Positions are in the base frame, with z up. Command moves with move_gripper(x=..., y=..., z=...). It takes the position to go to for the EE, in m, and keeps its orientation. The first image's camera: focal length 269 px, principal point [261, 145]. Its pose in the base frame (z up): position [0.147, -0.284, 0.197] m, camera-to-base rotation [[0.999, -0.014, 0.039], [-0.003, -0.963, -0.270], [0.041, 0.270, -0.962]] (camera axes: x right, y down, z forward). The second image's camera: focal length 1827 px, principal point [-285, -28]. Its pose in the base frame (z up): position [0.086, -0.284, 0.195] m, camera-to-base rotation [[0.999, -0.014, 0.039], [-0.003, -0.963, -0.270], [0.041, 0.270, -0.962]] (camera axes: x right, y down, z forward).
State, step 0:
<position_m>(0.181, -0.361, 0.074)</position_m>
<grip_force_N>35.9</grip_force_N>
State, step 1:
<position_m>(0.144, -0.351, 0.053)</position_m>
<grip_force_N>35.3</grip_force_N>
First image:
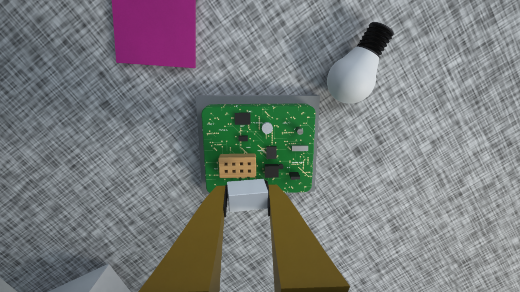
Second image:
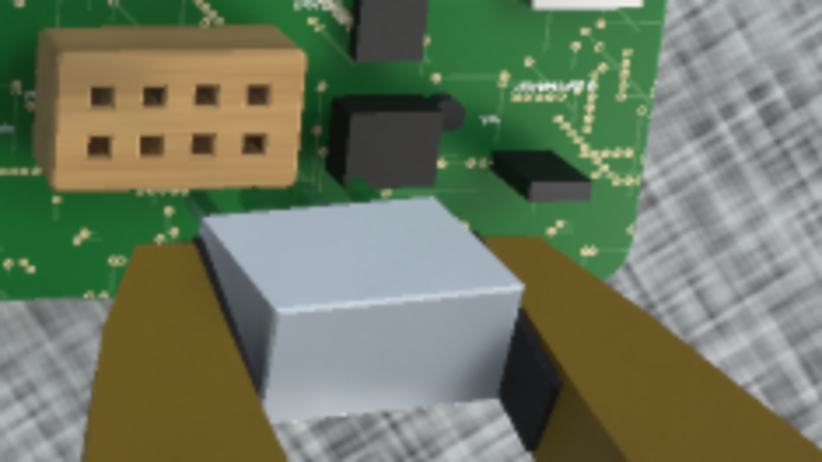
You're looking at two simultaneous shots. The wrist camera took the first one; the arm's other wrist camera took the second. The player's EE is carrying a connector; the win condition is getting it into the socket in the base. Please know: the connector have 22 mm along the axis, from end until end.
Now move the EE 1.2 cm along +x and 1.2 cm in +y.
move_gripper(x=0.156, y=-0.339, z=0.053)
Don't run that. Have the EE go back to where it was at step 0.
move_gripper(x=0.181, y=-0.361, z=0.074)
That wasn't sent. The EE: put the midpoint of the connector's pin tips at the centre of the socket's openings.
move_gripper(x=0.139, y=-0.347, z=0.039)
